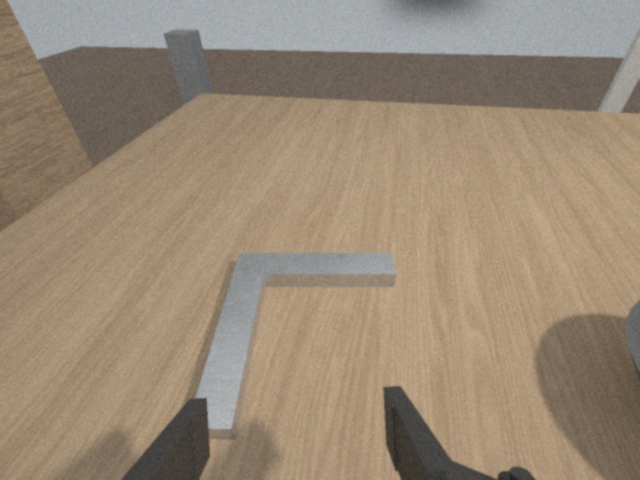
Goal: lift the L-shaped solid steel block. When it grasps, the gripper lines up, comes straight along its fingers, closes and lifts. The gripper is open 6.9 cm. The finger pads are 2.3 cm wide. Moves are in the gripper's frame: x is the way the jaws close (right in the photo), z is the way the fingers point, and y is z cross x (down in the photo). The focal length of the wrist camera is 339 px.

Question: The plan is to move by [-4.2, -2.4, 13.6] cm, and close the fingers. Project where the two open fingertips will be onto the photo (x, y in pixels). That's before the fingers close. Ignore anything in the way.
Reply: [206, 303] and [293, 298]

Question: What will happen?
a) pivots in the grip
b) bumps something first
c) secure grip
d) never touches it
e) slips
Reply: c

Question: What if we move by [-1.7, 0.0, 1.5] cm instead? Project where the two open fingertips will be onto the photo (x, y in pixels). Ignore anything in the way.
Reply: [180, 409] and [339, 400]

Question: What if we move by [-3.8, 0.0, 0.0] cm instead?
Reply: [109, 433] and [287, 421]

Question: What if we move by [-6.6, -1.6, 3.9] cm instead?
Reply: [97, 360] and [235, 352]

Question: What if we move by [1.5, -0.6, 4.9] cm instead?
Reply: [264, 362] and [392, 354]
